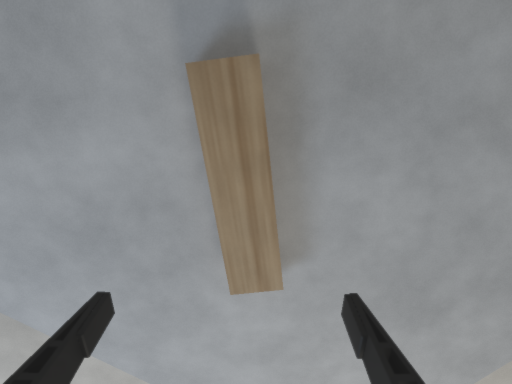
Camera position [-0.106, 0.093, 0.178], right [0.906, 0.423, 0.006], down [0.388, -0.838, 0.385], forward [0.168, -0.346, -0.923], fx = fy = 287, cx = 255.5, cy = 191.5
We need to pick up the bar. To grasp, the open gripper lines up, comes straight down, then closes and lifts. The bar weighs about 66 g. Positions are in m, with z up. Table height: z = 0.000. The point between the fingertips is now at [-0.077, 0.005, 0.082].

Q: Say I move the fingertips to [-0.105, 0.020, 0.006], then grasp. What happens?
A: It's held firmly, and lifts cleanly.

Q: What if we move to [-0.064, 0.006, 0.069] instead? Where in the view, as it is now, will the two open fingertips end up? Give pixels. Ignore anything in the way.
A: [154, 290] and [359, 291]

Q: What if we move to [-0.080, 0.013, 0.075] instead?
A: [119, 275] and [342, 276]

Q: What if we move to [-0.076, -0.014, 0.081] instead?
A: [106, 332] and [323, 333]

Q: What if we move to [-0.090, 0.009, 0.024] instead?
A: [137, 221] and [301, 222]
